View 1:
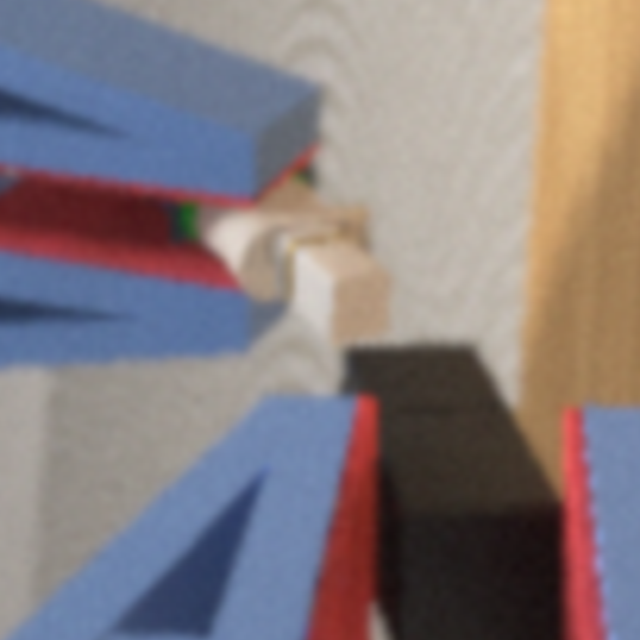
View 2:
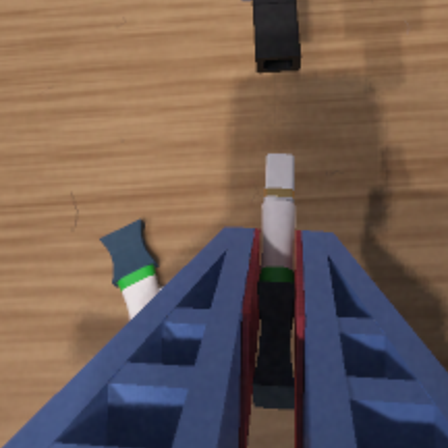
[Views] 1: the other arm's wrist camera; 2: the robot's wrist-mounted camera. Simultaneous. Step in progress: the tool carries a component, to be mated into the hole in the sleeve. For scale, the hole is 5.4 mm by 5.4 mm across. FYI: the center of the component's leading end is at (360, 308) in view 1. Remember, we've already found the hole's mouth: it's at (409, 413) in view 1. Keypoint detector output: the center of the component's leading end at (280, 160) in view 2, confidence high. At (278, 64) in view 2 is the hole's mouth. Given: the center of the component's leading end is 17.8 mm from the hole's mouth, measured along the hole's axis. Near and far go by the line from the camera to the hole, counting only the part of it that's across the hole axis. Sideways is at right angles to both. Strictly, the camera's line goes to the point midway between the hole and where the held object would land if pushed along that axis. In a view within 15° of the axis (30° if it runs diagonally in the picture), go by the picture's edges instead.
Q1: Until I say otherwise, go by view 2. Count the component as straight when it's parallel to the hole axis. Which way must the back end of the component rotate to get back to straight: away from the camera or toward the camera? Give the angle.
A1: Away from the camera, 18°

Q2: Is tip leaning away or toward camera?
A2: away

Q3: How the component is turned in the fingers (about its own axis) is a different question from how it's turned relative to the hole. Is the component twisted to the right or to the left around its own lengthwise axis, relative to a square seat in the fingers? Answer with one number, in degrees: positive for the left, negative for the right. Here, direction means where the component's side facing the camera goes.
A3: 0

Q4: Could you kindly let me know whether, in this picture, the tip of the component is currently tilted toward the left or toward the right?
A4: The tip is tilted toward the right.

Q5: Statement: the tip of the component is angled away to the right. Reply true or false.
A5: true
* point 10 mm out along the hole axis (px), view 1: (386, 357)
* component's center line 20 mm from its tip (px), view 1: (255, 212)
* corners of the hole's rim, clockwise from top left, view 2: (263, 60), (292, 59), (292, 68), (264, 70)
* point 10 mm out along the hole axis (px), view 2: (282, 117)
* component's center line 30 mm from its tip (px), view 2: (275, 354)
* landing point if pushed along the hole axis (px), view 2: (273, 63)
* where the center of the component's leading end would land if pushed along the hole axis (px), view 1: (397, 399)
